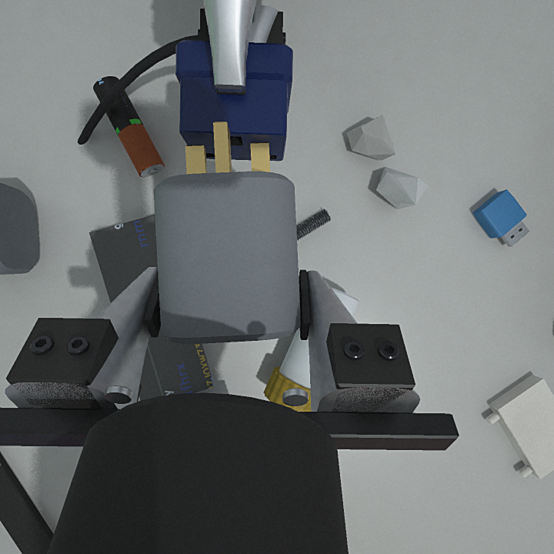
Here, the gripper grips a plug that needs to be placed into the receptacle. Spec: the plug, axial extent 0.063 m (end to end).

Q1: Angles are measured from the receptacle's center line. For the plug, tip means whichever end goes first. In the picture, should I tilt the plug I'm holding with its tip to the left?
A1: No
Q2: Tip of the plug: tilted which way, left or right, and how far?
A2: 4° to the left
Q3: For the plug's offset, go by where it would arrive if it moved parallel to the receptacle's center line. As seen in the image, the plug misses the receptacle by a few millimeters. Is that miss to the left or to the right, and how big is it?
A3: To the left, 4.1 mm
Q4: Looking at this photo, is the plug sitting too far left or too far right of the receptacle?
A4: It's sitting too far left.
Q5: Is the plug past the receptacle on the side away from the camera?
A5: No
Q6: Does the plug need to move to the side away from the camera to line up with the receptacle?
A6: Yes
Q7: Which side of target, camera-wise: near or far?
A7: Near.
